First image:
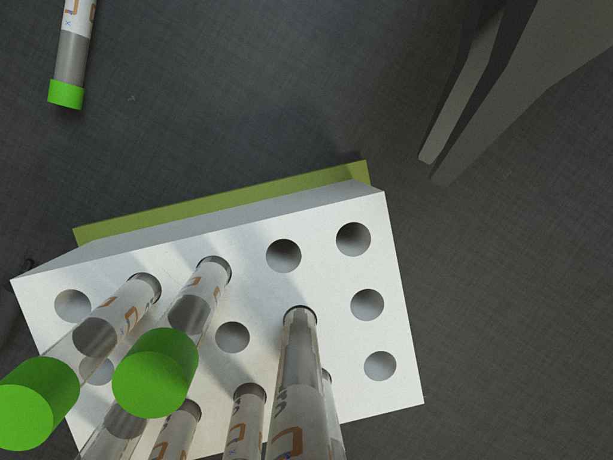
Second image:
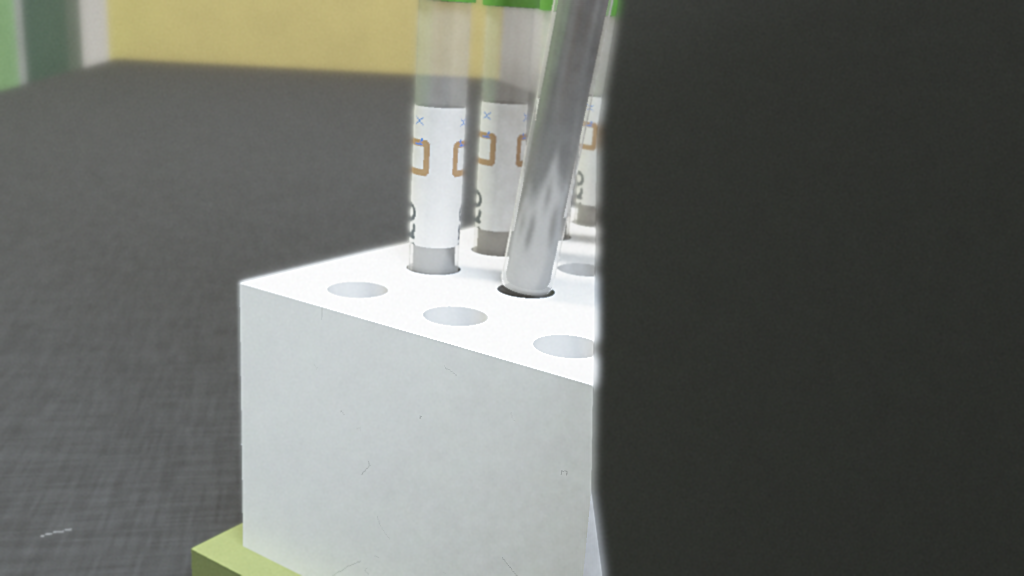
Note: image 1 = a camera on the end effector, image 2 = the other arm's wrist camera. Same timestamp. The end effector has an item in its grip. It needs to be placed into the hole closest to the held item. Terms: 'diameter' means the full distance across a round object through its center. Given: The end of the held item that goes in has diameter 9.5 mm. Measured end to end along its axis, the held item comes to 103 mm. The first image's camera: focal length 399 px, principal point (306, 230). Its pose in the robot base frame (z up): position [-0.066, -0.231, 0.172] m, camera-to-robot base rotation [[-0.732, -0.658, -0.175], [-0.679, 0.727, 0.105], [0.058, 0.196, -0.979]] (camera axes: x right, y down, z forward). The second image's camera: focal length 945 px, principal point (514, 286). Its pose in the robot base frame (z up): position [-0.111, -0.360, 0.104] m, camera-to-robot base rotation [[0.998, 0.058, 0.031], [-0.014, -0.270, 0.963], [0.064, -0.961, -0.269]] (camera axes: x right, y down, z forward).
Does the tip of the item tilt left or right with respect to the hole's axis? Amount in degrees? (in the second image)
left, 7°
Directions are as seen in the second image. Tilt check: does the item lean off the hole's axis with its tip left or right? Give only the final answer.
left
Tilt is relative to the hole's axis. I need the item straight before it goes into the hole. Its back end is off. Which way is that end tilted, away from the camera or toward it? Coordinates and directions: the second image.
Toward the camera.
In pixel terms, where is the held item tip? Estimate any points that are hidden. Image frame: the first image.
(300, 322)
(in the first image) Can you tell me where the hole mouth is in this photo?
(300, 321)
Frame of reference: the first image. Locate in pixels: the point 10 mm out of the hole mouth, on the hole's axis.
(301, 336)
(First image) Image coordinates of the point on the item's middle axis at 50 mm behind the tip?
(299, 407)
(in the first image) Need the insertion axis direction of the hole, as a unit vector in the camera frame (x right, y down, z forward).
[-0.06, -0.20, 0.98]
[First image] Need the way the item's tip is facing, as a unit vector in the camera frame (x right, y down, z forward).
[-0.01, -0.07, 1.00]
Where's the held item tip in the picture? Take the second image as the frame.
(526, 286)
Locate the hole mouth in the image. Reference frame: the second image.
(525, 290)
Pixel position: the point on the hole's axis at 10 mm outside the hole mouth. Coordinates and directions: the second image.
(529, 236)
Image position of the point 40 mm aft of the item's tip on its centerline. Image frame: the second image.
(570, 62)
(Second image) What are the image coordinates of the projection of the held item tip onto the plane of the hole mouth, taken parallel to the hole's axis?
(525, 290)
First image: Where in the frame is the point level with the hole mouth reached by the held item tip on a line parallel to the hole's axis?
(299, 321)
